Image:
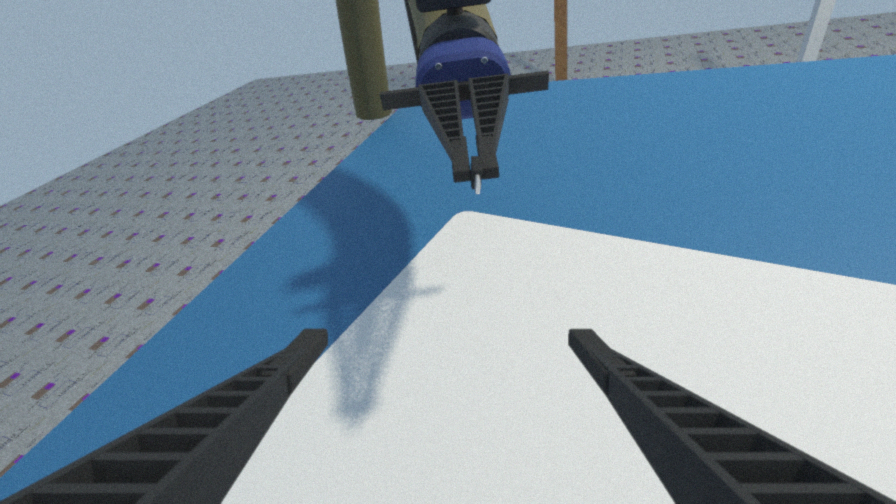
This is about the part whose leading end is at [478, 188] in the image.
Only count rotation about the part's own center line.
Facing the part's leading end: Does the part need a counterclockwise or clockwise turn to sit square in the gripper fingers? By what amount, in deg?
8° counterclockwise
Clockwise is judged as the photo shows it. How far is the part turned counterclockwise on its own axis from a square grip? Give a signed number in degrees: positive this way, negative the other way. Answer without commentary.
-8
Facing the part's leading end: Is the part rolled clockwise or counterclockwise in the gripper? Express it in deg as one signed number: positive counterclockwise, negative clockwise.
-8
